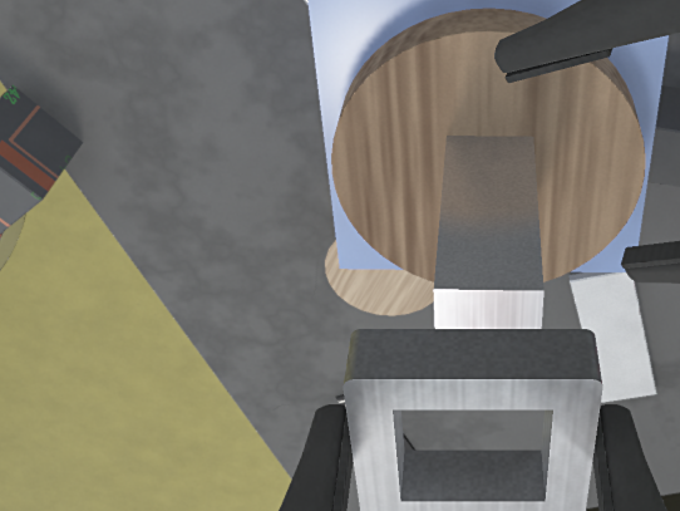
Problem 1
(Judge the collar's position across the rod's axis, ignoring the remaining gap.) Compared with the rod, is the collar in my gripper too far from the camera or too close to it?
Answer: It's too close to the camera.
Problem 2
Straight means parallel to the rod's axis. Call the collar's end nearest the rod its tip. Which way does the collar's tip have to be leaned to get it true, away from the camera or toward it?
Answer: Away
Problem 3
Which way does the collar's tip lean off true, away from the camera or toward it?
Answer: Toward
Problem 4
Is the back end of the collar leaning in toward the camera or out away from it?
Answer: away
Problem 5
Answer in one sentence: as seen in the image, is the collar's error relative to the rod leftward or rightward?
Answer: Its error is leftward.
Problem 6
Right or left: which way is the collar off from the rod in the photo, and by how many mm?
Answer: Left, 3 mm
